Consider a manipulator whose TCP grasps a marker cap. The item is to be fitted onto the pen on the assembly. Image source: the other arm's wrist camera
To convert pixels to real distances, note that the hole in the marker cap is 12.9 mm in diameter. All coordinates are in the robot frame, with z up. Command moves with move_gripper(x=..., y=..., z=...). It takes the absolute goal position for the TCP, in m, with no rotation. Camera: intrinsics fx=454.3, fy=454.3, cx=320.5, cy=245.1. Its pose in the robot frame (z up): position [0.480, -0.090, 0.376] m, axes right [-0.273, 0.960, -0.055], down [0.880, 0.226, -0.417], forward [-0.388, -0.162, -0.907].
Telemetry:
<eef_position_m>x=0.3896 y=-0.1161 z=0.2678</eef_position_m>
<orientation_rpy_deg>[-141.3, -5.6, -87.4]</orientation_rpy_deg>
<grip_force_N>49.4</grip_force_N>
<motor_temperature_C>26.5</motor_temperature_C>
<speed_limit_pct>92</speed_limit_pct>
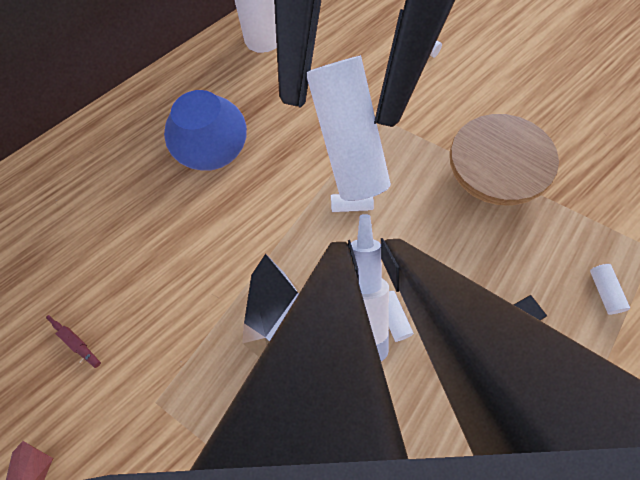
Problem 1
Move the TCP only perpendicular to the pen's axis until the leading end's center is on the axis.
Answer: move_gripper(x=0.3908, y=-0.1160, z=0.2688)
